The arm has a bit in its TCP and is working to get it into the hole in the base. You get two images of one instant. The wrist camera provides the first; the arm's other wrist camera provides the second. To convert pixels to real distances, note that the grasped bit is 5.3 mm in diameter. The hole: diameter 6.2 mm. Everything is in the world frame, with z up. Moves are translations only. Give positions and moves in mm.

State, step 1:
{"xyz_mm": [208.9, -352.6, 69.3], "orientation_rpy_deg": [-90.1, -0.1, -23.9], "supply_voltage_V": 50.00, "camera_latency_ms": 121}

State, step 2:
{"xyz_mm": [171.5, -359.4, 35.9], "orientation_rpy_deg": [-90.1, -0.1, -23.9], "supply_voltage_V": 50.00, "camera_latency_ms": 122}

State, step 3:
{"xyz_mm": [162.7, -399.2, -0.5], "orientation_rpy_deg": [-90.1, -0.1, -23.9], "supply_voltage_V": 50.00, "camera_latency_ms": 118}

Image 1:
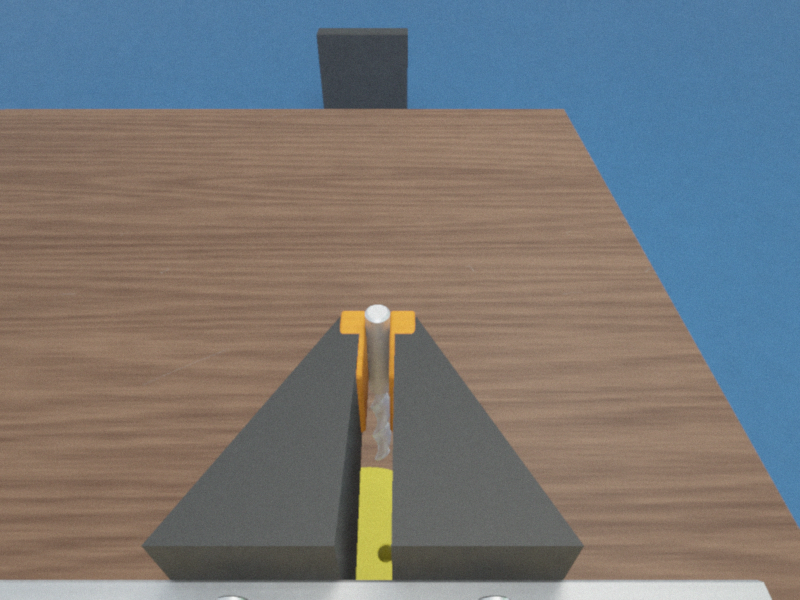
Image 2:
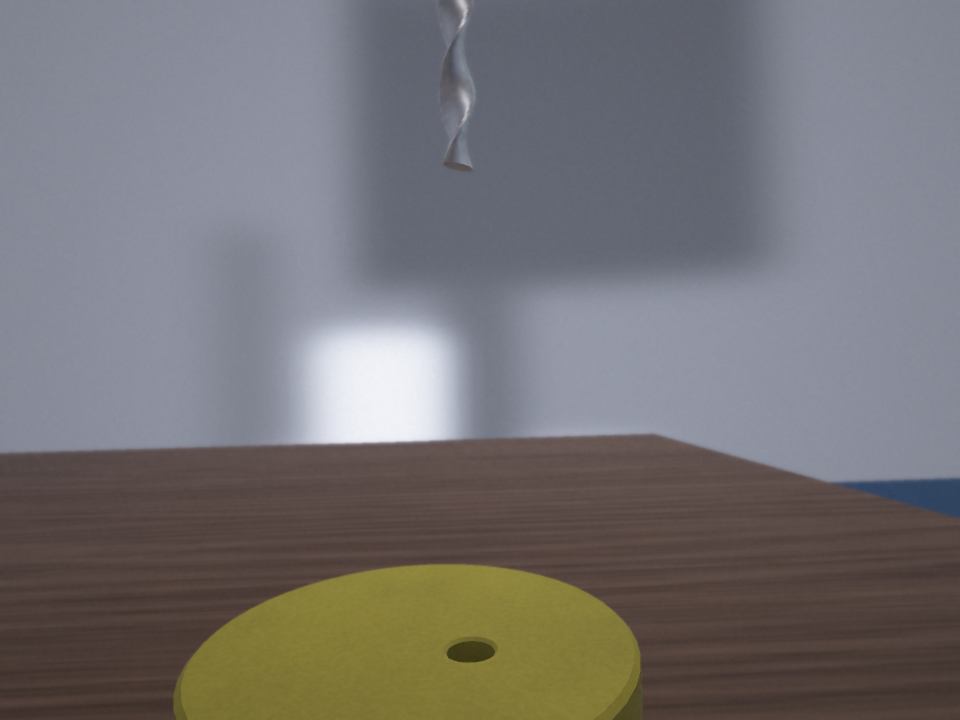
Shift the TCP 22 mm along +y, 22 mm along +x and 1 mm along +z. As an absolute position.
[184.7, -377.2, 0.5]
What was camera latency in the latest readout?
118 ms
